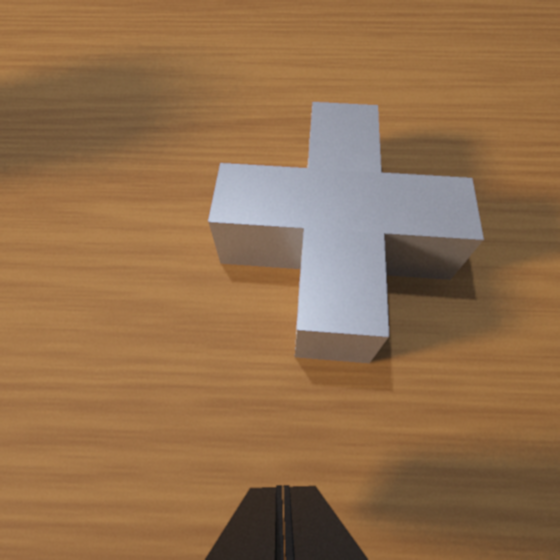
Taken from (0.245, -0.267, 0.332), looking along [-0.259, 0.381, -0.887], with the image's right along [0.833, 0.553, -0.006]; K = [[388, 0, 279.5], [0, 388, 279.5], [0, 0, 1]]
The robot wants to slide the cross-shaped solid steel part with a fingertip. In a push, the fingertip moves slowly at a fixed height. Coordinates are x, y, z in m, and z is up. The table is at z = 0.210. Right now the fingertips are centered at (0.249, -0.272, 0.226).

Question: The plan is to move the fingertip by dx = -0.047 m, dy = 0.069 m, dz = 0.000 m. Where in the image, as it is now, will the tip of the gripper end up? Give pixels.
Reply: (279, 221)

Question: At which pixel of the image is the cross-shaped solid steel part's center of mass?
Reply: (338, 223)

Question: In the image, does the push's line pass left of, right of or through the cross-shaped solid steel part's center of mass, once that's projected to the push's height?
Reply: Left of it

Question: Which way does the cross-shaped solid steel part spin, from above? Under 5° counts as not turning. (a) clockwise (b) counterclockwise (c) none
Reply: a

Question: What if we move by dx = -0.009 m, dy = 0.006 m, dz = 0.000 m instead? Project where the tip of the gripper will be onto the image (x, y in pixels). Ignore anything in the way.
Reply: (267, 468)
